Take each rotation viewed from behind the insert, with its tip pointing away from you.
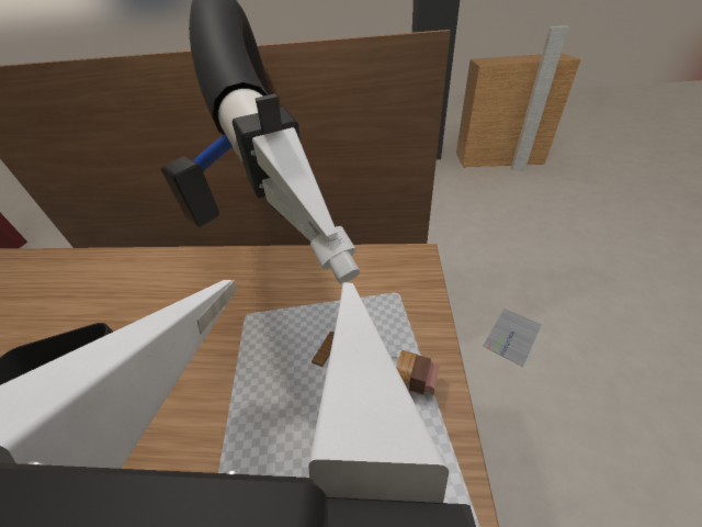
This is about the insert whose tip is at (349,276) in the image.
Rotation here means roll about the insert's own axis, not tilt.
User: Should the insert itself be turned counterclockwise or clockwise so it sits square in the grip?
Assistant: Counterclockwise
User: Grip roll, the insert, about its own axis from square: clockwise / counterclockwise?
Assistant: Clockwise
